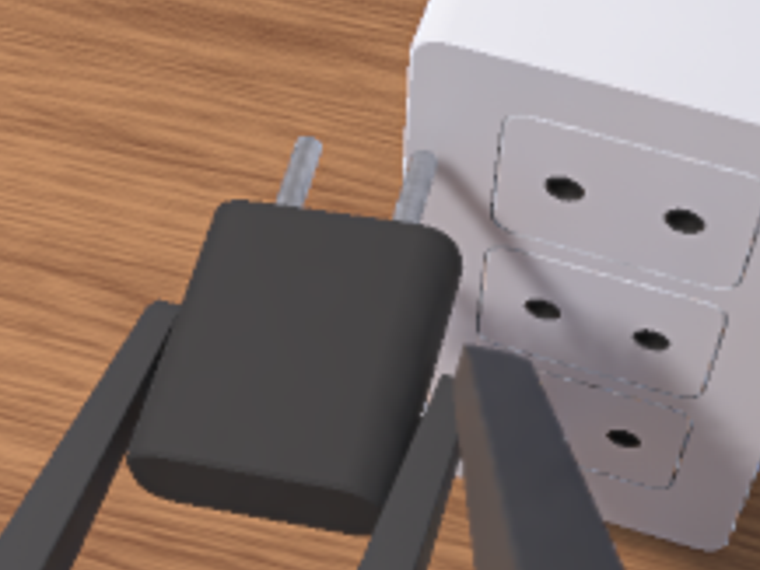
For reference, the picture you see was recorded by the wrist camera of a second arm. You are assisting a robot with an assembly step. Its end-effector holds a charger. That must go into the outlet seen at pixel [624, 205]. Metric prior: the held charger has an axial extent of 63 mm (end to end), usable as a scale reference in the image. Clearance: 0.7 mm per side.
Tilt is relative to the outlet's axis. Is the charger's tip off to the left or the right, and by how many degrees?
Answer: The left, 3°
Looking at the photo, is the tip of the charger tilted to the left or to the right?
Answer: To the left.
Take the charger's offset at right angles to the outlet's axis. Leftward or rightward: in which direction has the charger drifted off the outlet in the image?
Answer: Leftward
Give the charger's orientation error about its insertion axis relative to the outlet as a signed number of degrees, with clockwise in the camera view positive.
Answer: -9°
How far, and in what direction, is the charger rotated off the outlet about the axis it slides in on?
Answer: 9 degrees counterclockwise
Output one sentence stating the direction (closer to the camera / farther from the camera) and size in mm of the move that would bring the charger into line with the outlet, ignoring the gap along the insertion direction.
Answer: Move it 5.7 mm closer to the camera.
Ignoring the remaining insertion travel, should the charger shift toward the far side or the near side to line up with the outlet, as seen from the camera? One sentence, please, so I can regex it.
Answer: It should shift toward the near side.
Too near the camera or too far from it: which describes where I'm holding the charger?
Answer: Too far from it.
